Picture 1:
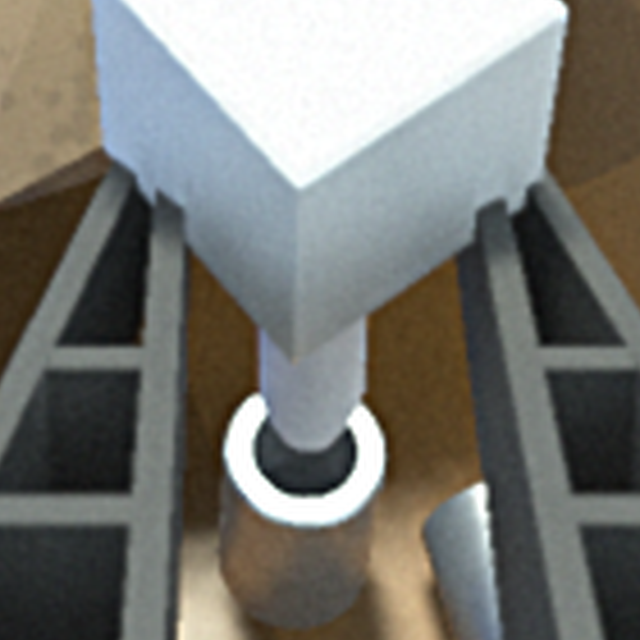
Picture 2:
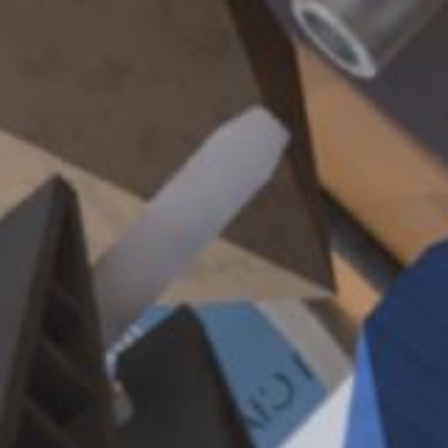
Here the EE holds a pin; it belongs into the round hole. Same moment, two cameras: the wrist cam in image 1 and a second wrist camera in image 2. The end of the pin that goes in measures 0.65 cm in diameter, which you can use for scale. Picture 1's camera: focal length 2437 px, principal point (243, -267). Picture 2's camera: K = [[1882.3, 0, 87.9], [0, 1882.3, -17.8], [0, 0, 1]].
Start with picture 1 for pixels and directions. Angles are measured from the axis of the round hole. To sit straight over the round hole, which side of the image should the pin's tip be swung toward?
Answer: Left
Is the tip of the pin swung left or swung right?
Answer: It's swung right.
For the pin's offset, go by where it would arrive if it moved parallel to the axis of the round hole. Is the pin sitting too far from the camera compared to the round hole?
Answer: No
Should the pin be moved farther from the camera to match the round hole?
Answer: Yes
